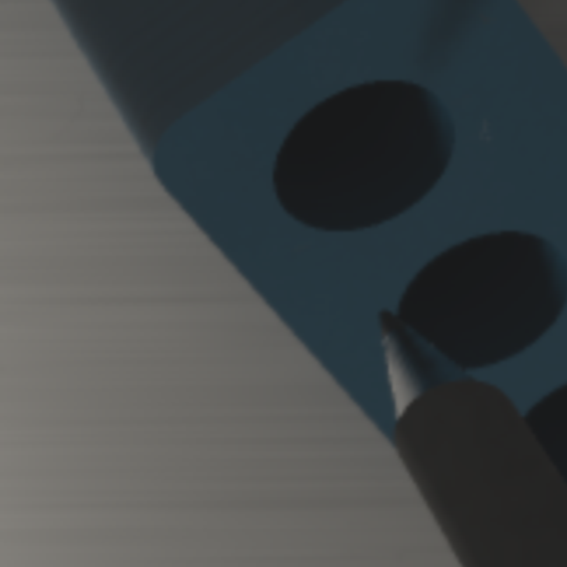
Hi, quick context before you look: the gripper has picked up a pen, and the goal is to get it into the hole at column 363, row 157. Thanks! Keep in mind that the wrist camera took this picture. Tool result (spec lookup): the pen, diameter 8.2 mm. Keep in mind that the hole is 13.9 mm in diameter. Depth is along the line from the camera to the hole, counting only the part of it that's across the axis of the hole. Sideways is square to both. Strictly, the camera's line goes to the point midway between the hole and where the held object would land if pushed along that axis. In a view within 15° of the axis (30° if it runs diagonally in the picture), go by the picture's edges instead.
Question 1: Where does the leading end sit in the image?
x=384, y=313
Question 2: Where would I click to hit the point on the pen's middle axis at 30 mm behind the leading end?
x=518, y=533
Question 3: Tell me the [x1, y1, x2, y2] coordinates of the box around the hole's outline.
[274, 80, 454, 230]
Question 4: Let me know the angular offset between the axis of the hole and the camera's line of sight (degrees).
39°
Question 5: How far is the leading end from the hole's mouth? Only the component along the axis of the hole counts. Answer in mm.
11.2 mm
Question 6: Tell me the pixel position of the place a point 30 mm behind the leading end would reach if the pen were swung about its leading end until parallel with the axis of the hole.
x=556, y=564
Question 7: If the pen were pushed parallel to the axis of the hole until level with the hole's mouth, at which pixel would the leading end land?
x=331, y=236
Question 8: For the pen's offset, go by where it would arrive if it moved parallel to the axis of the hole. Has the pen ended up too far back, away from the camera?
Yes
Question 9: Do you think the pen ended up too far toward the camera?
No
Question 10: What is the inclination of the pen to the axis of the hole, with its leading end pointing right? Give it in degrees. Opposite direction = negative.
1
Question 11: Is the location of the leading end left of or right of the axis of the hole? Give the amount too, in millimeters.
Left, 5.3 mm
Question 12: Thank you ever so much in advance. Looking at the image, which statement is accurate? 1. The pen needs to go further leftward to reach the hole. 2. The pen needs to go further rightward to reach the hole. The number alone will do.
2
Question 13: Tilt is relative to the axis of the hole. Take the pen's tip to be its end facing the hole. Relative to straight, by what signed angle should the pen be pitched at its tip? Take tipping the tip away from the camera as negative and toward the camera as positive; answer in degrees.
+8°
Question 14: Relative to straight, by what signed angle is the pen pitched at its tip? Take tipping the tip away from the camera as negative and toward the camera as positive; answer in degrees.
-8°
